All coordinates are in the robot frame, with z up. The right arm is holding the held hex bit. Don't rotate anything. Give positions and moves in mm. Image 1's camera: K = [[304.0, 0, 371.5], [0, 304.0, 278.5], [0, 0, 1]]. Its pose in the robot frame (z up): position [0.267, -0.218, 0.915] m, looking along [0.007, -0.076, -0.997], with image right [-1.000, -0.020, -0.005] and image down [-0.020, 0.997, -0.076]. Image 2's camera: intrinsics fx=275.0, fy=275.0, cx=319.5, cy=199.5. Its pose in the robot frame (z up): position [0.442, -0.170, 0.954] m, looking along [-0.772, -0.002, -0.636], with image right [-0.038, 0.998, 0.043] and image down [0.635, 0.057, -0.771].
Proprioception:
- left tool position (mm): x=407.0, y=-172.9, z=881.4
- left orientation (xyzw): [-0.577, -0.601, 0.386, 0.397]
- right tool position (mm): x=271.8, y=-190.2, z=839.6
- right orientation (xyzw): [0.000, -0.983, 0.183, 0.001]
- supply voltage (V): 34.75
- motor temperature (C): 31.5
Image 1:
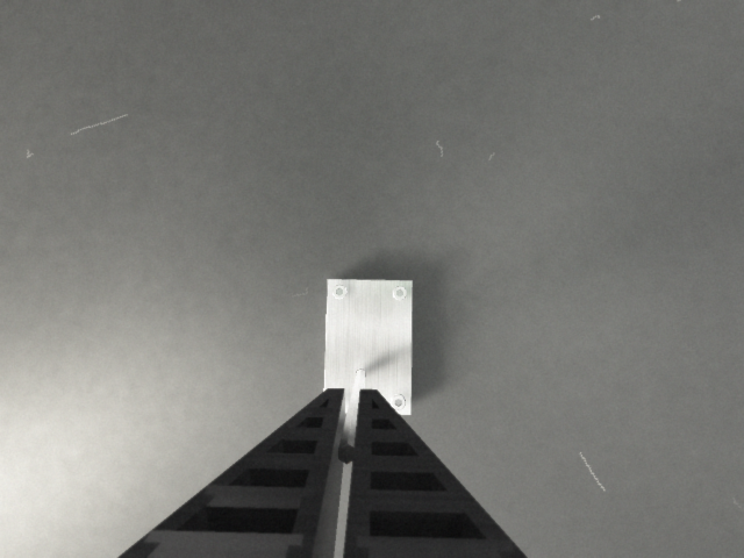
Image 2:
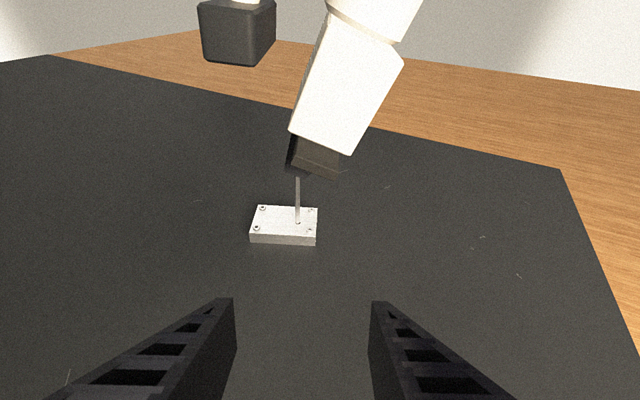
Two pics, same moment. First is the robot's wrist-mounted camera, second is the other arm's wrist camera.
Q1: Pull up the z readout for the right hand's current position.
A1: 839.6

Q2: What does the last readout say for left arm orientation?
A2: [-0.577, -0.601, 0.386, 0.397]

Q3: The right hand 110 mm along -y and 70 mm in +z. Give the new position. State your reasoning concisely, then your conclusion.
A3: Now at x=271.8, y=-190.2, z=839.6
Move by x=0.0, y=-110.0, z=70.0
x: 271.8 + 0.0 = 271.8
y: -190.2 - 110.0 = -300.2
z: 839.6 + 70.0 = 909.6
Final answer: x=271.8, y=-300.2, z=909.6

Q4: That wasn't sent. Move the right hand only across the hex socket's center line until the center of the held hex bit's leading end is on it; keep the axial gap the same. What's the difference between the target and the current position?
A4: x=0.1, y=0.3, z=0.0
